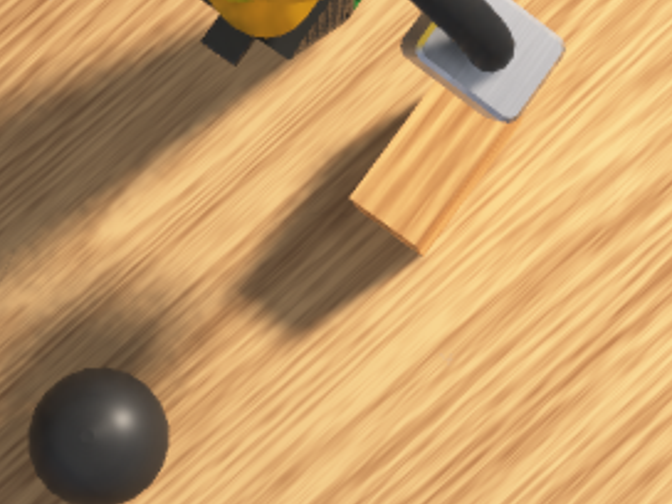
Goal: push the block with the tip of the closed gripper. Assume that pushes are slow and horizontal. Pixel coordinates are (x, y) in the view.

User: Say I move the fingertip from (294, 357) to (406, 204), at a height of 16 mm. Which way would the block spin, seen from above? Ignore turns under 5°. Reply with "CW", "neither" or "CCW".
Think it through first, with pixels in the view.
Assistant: In the view, it goes mostly up.
The center of mass is at (437, 158).
The push's line passes through the center of mass.
Pushing up, through the center of mass, slides it with almost no turn.
Answer: neither
